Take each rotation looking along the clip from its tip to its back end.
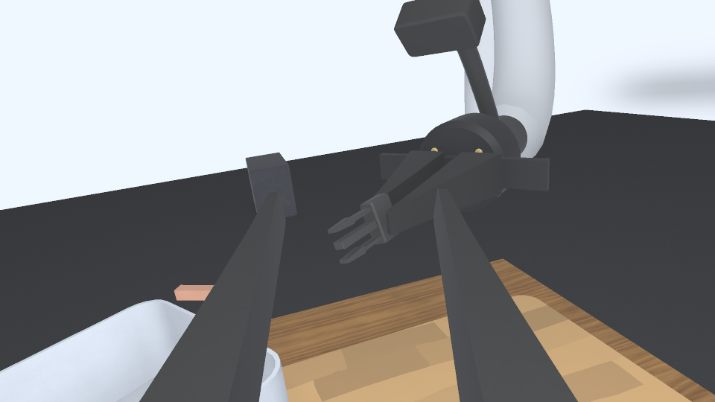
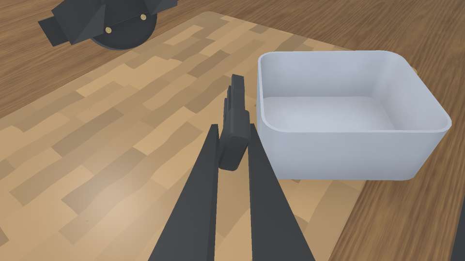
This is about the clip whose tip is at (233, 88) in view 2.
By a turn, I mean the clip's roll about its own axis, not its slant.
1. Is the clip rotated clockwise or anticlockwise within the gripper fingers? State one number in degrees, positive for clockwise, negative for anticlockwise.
-16.7
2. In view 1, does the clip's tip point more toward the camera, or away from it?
Toward
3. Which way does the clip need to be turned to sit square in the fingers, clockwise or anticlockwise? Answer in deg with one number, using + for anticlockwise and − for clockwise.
-16.7
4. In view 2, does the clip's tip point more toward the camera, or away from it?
Away
